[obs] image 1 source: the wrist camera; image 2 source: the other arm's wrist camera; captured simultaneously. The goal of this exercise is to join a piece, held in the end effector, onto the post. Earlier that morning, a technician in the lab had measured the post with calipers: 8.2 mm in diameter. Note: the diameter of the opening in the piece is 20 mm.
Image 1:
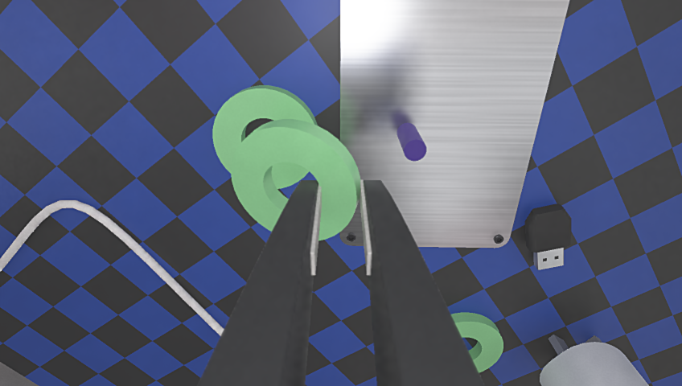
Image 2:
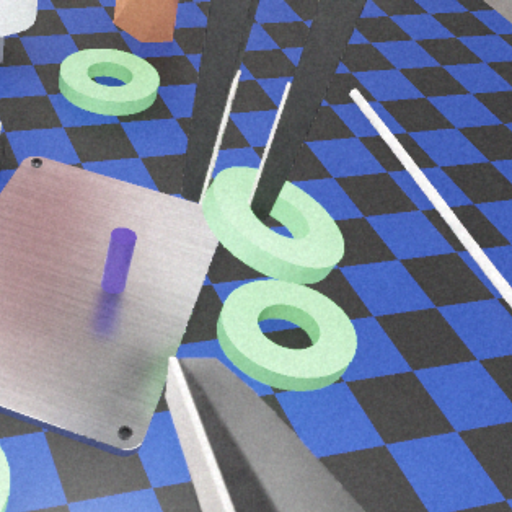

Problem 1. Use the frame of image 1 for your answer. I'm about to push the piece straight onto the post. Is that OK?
No. Tilt the piece's tail end 14.6° right and 5.2° towards the camera, pivoting on its leading end. Shift the piece 41 mm right. Then guide it straight on.
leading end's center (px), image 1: (299, 179)
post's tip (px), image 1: (415, 150)
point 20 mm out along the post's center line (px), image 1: (425, 173)
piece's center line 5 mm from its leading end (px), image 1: (293, 186)
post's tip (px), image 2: (123, 235)
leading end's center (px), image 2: (266, 232)
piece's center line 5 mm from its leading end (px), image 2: (276, 219)
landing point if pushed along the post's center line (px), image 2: (254, 262)
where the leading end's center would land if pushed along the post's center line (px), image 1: (302, 165)
